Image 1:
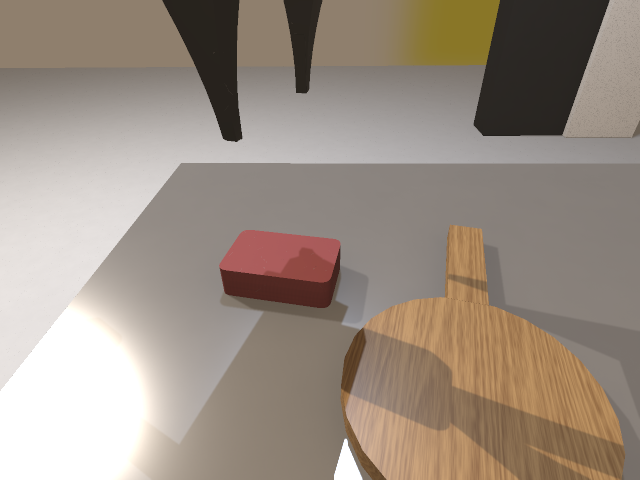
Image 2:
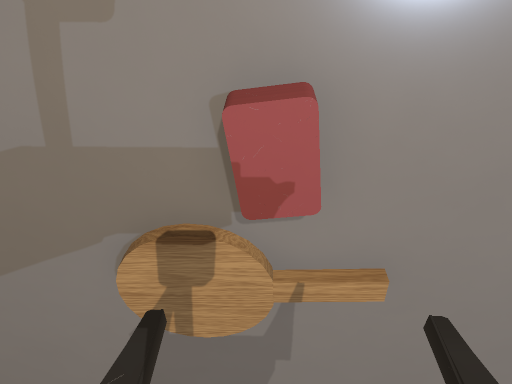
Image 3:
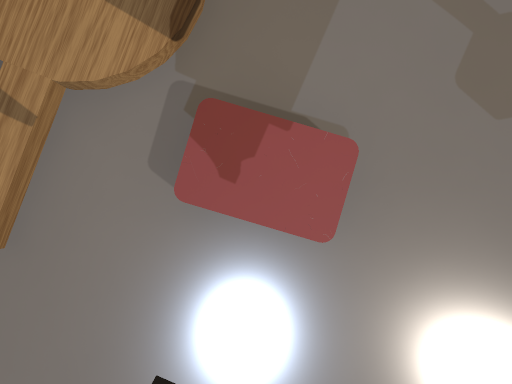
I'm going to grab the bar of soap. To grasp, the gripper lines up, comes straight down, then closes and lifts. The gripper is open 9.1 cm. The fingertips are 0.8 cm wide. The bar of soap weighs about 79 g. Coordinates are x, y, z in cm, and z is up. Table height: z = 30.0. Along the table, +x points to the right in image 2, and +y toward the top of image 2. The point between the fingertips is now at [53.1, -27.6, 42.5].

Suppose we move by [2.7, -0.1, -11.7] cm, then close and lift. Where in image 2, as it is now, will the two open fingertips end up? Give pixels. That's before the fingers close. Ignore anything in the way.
[254, 154] and [399, 155]

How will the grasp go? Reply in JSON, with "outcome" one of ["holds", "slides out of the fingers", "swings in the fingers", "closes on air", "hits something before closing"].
{"outcome": "hits something before closing"}

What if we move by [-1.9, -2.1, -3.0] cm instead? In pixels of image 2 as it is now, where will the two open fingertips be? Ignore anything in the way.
[148, 284] and [346, 288]

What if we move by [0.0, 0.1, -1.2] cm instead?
[172, 286] and [414, 290]

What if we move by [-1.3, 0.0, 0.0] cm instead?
[130, 314] and [389, 319]

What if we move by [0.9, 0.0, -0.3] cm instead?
[191, 309] and [448, 315]

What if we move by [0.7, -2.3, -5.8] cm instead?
[211, 245] and [384, 247]
